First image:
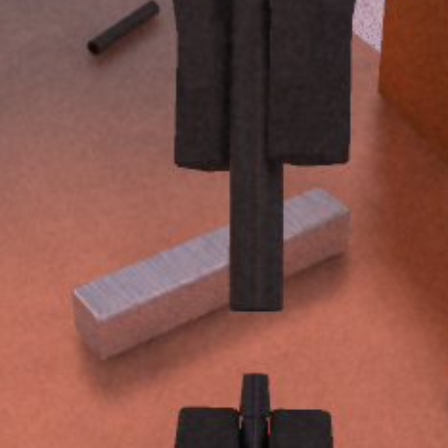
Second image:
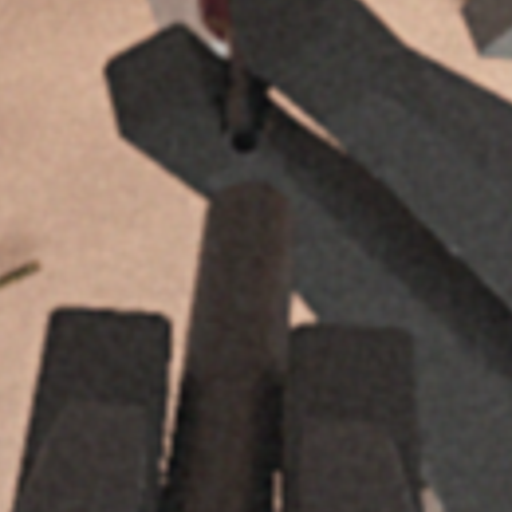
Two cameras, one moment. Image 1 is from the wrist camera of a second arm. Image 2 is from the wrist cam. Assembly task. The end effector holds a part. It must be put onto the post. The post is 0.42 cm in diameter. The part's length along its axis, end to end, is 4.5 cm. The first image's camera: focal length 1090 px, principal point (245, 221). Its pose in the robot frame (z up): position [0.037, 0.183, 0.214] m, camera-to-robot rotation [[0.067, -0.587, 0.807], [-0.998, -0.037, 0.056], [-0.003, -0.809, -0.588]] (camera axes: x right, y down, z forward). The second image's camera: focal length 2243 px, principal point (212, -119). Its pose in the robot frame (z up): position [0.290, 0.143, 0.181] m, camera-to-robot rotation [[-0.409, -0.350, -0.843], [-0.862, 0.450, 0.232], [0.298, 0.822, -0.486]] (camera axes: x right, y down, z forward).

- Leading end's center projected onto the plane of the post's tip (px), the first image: (254, 375)
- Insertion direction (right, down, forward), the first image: [-0.02, 1.00, -0.06]
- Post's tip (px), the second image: (243, 143)
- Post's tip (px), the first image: (255, 374)
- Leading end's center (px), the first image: (255, 311)
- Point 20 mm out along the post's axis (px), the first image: (259, 219)

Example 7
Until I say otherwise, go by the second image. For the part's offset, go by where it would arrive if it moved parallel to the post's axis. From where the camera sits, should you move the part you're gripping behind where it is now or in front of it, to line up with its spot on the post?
In front
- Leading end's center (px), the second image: (251, 220)
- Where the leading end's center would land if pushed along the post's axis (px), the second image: (254, 161)
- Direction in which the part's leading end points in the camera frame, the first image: [0.00, 1.00, -0.09]
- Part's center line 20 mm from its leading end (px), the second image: (231, 388)
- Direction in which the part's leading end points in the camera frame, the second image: [0.08, -0.40, 0.91]
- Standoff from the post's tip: 8.1 mm
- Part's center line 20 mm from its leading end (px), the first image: (256, 156)

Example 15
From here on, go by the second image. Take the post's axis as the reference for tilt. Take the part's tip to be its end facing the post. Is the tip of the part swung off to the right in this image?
Yes.

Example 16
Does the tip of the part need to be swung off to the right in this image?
No.
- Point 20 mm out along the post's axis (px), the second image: (233, 298)

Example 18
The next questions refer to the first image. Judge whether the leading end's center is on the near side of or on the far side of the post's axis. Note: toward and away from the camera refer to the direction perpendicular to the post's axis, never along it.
Near side

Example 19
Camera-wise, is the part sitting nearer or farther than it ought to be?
nearer
